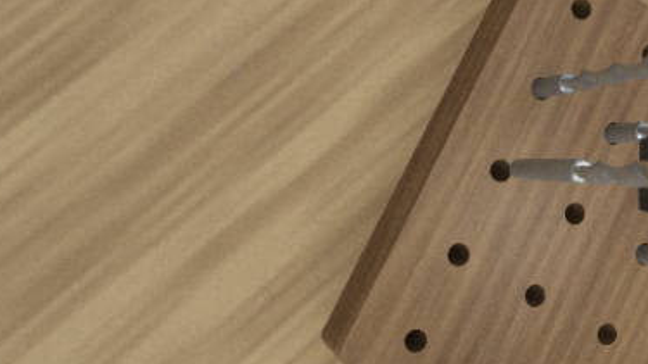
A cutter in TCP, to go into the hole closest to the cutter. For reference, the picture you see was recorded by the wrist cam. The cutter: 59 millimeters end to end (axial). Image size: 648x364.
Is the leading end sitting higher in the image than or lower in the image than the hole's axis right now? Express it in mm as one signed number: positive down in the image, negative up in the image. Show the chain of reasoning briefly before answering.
Leading end at (518, 168), hole at (500, 170)
Gap along the axis ≈ 7.4 mm
Pushed straight in, it lands at (502, 168)
Its miss has a component of 2.1 px up in the image
Scale that way ≈ 4.92 px/mm
Offset = 2.1 / 4.92 = 0.4 mm
Answer: -0.4
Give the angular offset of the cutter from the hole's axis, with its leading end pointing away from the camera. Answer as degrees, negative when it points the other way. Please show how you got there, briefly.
Leading end at (518, 168)
30 mm back along its center line: (594, 171)
If it were straight, that would be at (600, 169)
The difference has a component of 5.8 px towards the camera
At about 5.65 px/mm, that's 5.8 / 5.65 = 1.0 mm
Its back end leans asin(1.0 / 30) = 2° that way, so its leading end points away from the camera
Answer: 2
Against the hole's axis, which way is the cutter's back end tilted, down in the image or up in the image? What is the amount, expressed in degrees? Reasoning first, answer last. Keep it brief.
Leading end at (518, 168)
30 mm back along its center line: (594, 171)
If it were straight, that would be at (600, 169)
The difference has a component of 2.5 px down in the image
At about 6.34 px/mm, that's 2.5 / 6.34 = 0.4 mm
Its back end leans asin(0.4 / 30) = 1° that way, so its leading end points up in the image
Answer: 1° down
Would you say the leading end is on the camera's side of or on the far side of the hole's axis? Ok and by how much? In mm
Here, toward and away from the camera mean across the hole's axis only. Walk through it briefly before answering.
Leading end at (518, 168), hole at (500, 170)
Gap along the axis ≈ 7.4 mm
Pushed straight in, it lands at (502, 168)
Its miss has a component of 2.3 px away from the camera
Scale that way ≈ 4.55 px/mm
Offset = 2.3 / 4.55 = 0.5 mm
Answer: 0.5 mm to the far side
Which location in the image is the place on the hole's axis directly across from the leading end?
(516, 171)
